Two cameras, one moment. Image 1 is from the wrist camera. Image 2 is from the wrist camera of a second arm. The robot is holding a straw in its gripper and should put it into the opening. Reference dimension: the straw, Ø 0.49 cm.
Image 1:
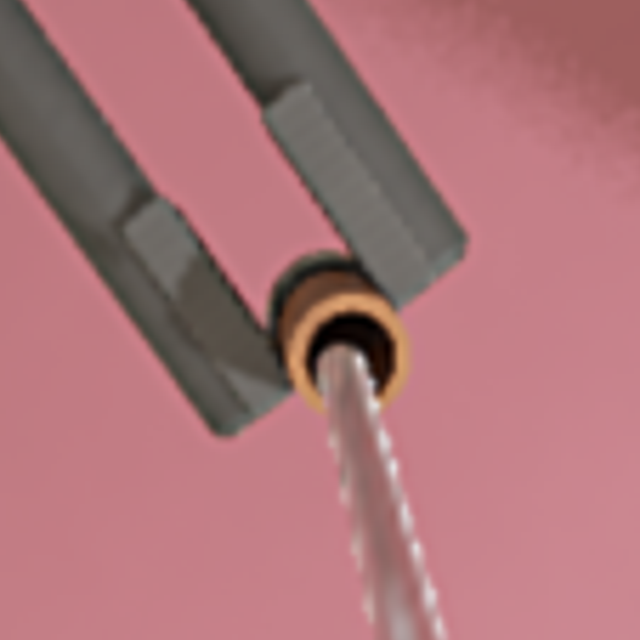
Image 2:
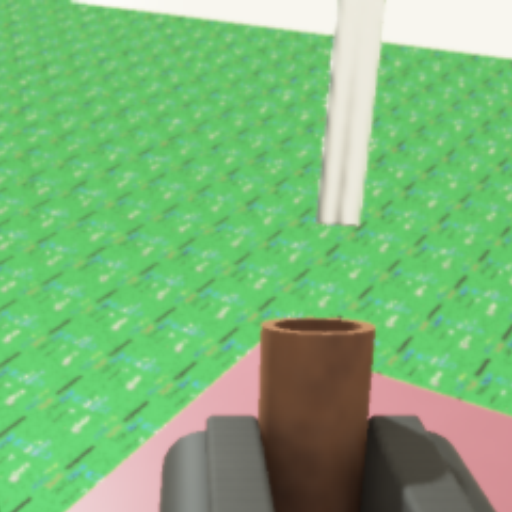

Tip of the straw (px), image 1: (340, 370)
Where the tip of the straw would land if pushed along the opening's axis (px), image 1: (334, 358)
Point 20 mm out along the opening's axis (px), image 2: (328, 134)
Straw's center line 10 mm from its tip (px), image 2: (348, 124)
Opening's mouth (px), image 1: (350, 358)
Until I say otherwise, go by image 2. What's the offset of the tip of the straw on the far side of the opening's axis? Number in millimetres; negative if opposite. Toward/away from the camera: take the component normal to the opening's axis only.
-1
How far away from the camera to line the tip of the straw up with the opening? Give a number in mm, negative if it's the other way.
1
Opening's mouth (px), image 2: (317, 325)
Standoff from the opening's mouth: 11 mm
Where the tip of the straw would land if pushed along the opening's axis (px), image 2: (331, 326)
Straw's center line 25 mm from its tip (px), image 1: (355, 429)
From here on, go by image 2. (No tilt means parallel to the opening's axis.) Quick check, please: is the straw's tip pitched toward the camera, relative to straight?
Yes
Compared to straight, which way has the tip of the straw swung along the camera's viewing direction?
Toward the camera
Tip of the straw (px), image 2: (337, 224)
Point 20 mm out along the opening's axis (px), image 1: (363, 381)
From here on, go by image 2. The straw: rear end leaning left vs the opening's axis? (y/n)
No
